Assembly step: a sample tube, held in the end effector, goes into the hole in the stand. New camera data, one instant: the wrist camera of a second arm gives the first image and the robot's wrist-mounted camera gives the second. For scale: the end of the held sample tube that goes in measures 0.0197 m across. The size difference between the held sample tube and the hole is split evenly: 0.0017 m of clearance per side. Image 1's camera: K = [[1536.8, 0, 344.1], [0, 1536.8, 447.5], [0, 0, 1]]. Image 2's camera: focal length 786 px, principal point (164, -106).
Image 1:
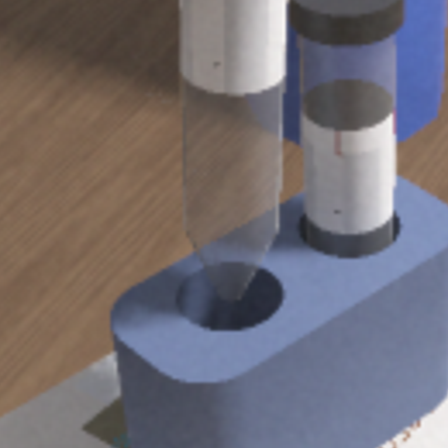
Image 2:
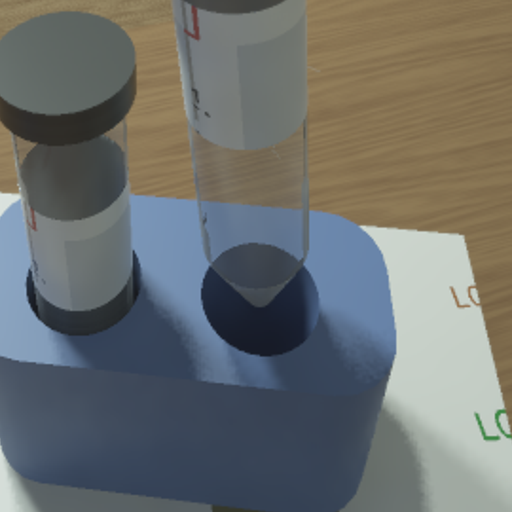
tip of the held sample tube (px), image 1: (230, 294)
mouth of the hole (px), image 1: (230, 295)
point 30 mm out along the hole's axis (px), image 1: (220, 180)
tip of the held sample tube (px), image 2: (259, 294)
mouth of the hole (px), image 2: (260, 296)
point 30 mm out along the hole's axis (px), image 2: (269, 197)
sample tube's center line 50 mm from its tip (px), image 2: (246, 115)
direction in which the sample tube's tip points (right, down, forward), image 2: [0.10, 0.85, 0.51]
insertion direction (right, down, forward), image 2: [0.00, 0.85, 0.52]
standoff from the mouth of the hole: 0.4 mm
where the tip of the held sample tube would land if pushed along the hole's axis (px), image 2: (259, 296)
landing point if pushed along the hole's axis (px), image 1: (230, 295)

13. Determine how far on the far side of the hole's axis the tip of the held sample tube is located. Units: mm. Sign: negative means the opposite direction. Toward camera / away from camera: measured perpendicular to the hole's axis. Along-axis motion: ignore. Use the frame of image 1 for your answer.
+0.1

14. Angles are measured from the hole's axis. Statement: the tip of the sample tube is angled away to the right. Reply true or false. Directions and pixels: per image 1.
false

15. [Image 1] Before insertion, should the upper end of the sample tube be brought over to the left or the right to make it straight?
left

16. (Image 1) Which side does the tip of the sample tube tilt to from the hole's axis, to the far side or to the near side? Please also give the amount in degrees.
near side, 4°

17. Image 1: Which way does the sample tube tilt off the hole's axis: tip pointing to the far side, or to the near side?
near side
